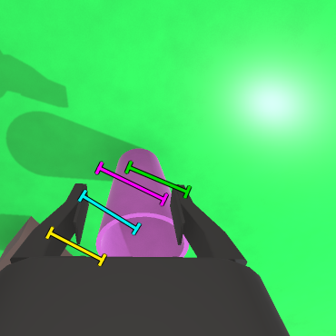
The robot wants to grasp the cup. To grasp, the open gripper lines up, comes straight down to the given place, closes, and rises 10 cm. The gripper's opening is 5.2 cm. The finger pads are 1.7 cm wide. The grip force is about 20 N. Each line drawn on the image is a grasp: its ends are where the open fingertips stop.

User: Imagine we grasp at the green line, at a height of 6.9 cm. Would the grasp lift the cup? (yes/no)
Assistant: no
